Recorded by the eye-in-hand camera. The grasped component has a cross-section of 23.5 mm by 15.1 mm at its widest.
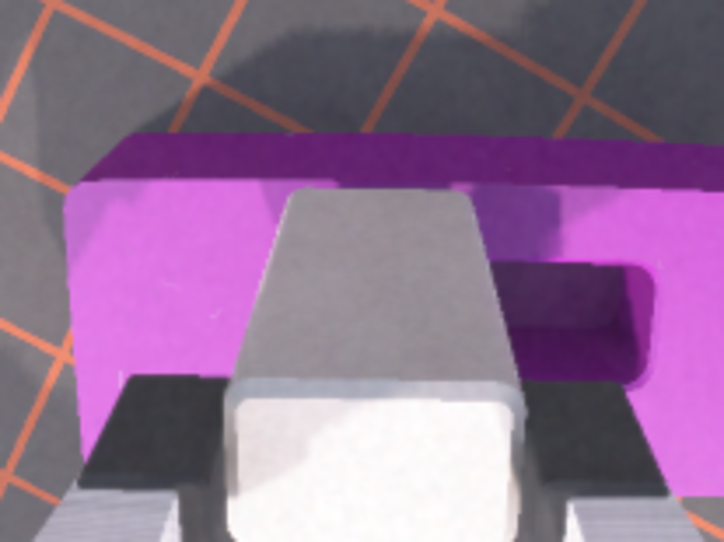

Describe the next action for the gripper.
Move the grasped component 21.1 mm to the right and 18.9 mm away from the viewer. Then push it straight in.
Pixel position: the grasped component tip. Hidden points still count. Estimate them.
[379, 244]
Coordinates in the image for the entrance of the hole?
[560, 326]
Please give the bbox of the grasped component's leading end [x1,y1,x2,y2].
[296, 194, 463, 293]
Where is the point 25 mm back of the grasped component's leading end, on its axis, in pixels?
[377, 307]
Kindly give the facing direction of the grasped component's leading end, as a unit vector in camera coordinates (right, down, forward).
[0.02, -0.39, 0.92]
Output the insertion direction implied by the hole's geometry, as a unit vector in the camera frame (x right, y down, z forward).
[0.01, -0.40, 0.92]
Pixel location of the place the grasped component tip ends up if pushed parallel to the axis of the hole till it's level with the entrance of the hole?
[379, 230]
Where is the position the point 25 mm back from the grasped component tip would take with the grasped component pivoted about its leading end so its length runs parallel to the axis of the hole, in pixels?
[378, 308]
